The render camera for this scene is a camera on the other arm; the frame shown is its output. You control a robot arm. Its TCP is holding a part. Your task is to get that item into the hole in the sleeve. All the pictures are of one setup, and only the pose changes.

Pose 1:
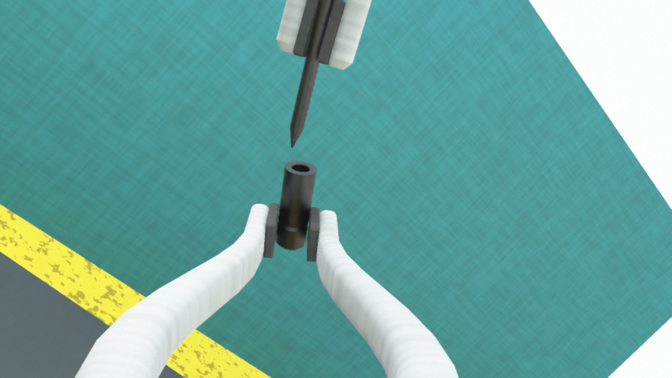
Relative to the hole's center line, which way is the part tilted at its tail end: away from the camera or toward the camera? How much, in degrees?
Away, 4°
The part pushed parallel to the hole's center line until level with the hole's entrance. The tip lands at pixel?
(289, 166)

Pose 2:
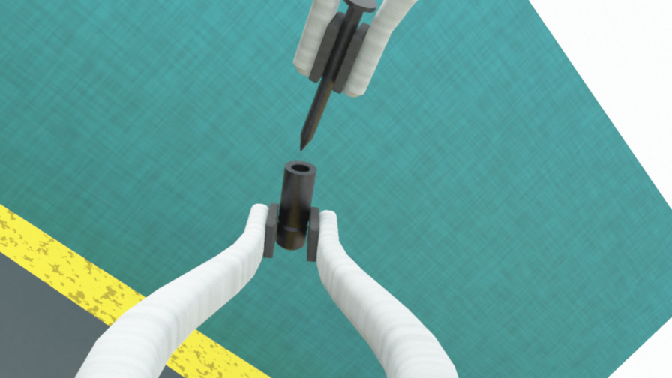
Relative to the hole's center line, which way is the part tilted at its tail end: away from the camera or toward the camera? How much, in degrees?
Toward, 15°
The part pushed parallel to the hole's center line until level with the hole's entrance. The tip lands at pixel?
(299, 159)

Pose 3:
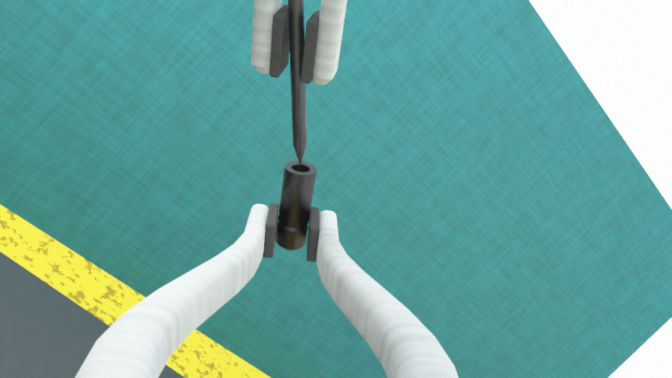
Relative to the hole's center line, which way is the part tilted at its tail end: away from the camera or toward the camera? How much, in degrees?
Away, 2°
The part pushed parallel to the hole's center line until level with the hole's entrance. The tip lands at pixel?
(299, 169)

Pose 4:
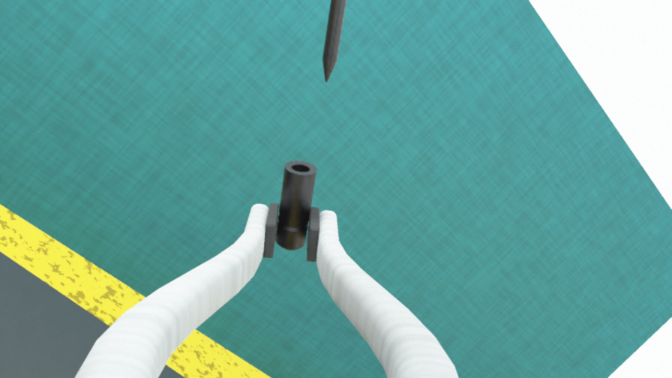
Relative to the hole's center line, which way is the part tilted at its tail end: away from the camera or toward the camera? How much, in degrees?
0°
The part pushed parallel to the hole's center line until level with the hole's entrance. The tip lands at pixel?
(313, 166)

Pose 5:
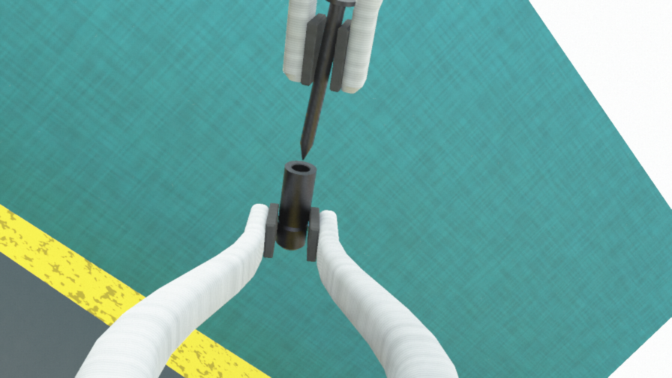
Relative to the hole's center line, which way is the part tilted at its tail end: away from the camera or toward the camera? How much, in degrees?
Toward, 11°
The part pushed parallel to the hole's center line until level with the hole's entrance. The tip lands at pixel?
(302, 164)

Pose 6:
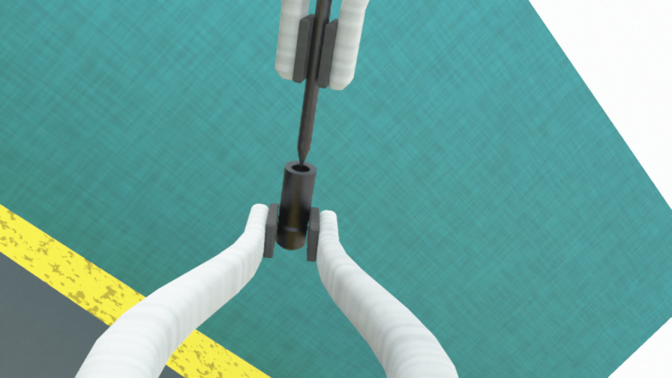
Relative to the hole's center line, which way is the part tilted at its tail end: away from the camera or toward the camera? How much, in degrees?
0°
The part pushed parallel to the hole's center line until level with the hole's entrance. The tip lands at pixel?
(300, 167)

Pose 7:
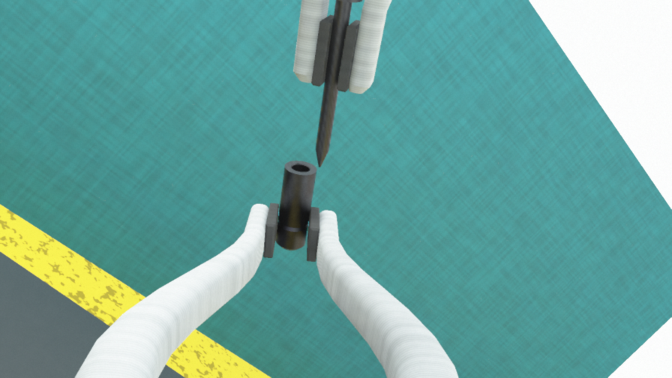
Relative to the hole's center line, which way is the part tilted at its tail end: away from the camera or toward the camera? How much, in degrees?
Toward, 7°
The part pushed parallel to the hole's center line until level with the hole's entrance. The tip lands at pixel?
(318, 172)

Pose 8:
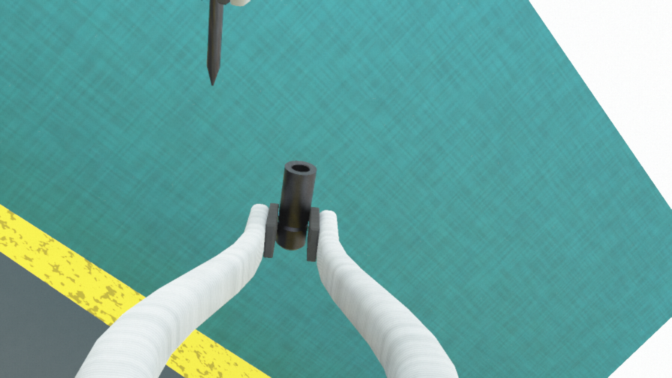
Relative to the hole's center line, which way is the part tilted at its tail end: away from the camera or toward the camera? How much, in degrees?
0°
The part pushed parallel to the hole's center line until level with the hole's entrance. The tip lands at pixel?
(210, 133)
